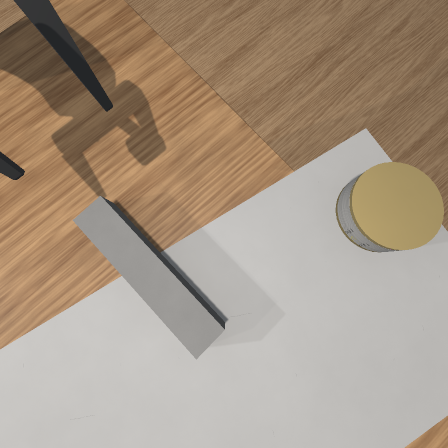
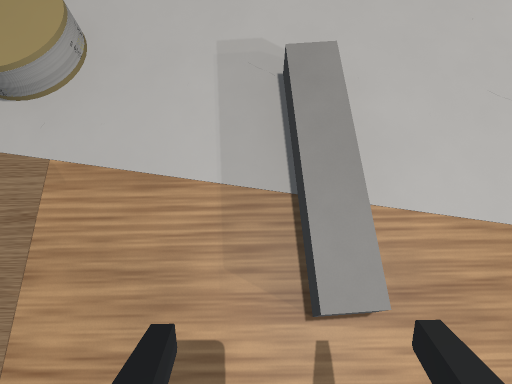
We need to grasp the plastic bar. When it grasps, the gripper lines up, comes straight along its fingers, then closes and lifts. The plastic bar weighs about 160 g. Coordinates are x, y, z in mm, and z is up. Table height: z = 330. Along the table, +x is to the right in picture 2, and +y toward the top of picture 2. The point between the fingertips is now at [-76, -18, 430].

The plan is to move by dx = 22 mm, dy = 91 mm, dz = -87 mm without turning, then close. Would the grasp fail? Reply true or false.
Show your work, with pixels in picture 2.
Open fingertips: [254, 176] and [367, 174]
Their height above the table: 13 mm
Way in: clear.
The fingers overlap it by 26 mm from their tips.
Width at the pads: 34 mm
Once gripped, the pads press on it head-on.
Weight: about 160 g
Center of mass: [325, 167]
The pads can hold that.
Answer: false

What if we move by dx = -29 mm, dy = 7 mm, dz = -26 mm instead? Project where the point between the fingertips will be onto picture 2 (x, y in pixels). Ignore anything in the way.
[209, 313]
